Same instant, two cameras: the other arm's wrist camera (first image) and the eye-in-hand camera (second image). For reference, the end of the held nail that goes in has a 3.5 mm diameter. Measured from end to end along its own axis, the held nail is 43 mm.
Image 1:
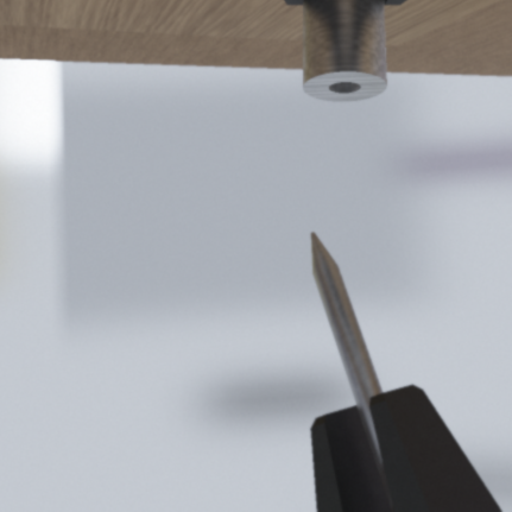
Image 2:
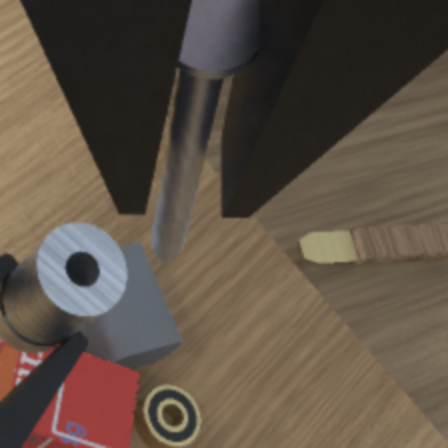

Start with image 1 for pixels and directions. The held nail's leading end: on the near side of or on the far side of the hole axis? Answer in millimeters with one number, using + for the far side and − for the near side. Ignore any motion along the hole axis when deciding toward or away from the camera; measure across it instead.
-3
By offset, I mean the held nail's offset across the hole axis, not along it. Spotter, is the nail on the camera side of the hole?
Yes
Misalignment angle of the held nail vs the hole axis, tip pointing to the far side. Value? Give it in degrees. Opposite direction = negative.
9
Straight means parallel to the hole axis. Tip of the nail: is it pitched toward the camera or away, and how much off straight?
Away, 9°
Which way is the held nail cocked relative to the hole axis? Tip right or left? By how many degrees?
Left, 18°
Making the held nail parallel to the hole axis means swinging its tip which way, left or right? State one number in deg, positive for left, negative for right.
-18
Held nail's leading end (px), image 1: [312, 232]
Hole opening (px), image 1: [344, 87]
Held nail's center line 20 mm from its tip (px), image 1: [364, 384]
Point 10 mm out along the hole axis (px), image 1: [346, 154]
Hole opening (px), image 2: [82, 269]
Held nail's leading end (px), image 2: [163, 262]
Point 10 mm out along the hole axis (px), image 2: [111, 245]
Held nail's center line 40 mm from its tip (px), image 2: [207, 44]
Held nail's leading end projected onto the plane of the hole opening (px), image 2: [94, 311]
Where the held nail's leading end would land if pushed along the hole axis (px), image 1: [311, 80]
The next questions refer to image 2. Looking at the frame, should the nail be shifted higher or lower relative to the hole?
Higher
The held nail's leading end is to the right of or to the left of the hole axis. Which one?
Right
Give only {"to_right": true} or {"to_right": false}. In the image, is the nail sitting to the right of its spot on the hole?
{"to_right": true}
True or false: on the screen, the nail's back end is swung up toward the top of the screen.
True
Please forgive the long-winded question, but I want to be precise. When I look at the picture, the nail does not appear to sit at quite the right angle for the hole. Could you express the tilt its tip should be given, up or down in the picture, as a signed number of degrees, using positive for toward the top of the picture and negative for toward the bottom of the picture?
+6°
